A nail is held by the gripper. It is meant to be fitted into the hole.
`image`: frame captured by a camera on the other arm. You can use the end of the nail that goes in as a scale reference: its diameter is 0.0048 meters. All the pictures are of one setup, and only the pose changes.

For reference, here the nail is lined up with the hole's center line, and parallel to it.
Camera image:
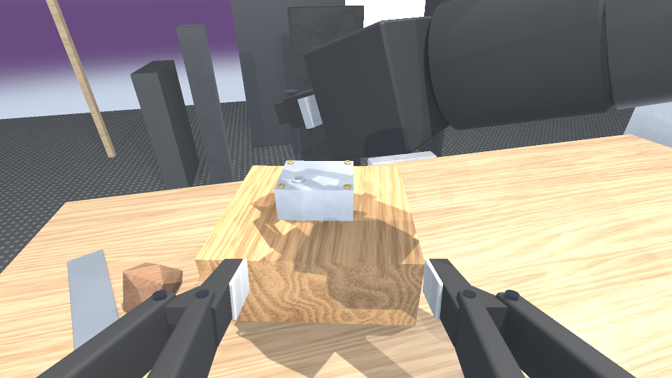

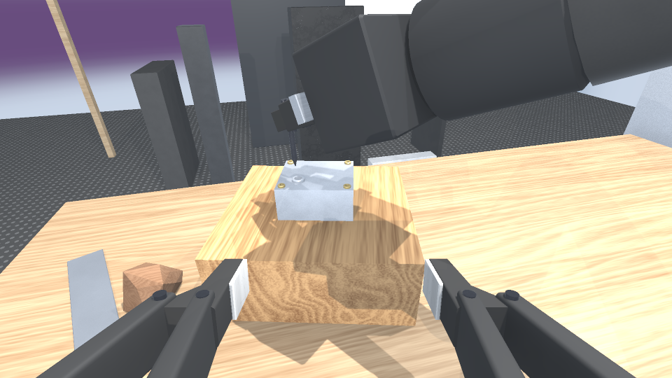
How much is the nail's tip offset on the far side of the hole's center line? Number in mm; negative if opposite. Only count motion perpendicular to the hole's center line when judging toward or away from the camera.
+4

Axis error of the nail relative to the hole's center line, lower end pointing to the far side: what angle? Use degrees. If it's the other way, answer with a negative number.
-4

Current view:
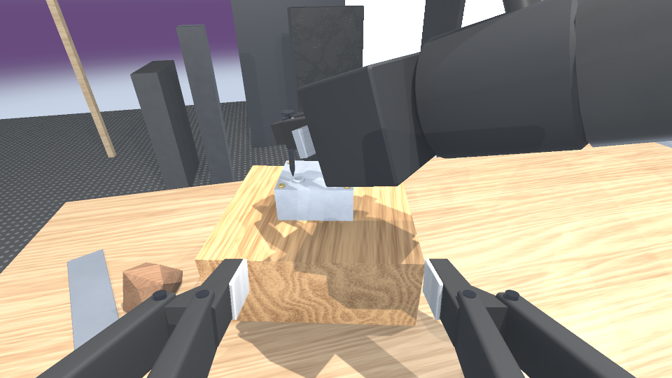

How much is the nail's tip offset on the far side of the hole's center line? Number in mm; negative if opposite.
0

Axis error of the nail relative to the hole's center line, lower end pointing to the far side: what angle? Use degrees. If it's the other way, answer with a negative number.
0

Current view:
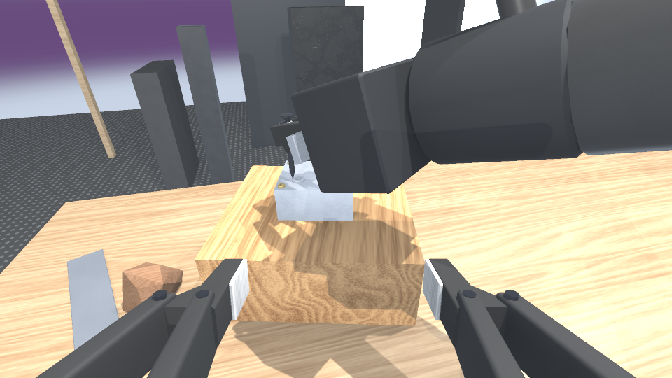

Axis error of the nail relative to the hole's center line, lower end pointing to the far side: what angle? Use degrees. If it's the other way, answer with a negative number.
0

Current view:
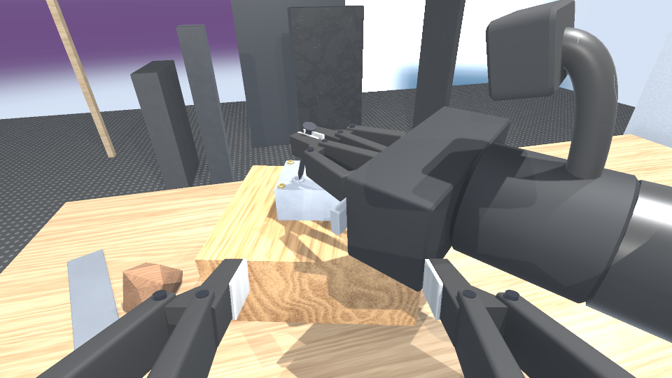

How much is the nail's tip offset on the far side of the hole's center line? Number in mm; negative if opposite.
-3

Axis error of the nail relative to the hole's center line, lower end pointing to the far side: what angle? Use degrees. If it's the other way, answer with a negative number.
+18

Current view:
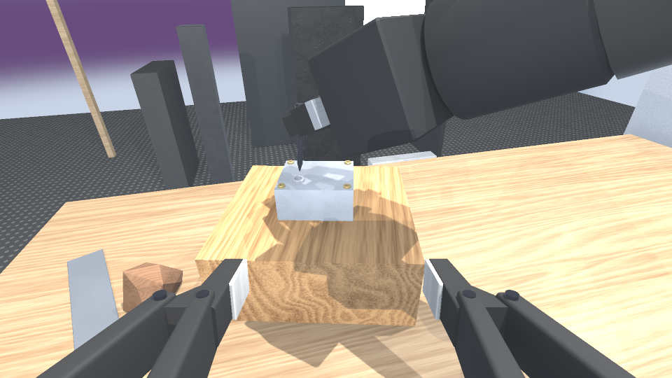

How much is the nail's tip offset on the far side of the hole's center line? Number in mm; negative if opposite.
0

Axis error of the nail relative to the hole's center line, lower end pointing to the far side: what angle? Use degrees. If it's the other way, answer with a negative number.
-6

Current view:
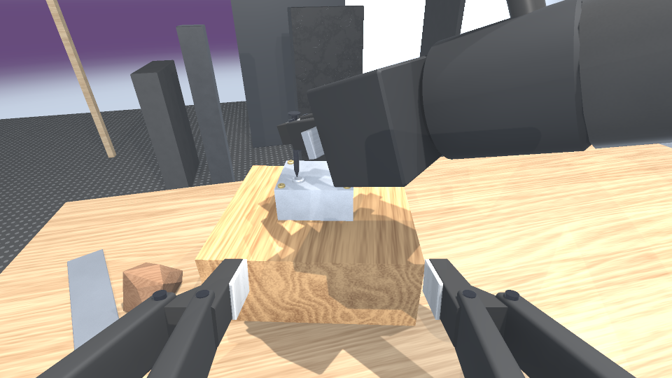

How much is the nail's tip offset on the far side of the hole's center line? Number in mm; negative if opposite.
+2

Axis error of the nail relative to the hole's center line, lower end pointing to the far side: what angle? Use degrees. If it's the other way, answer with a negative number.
-1

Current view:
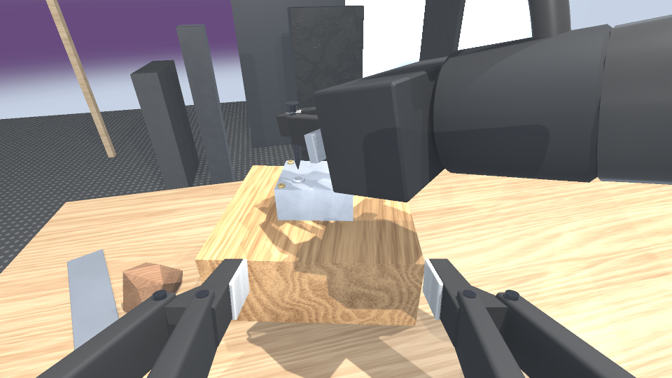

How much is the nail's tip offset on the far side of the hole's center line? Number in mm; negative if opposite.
-2

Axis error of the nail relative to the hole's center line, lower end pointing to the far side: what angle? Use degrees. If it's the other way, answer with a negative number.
0
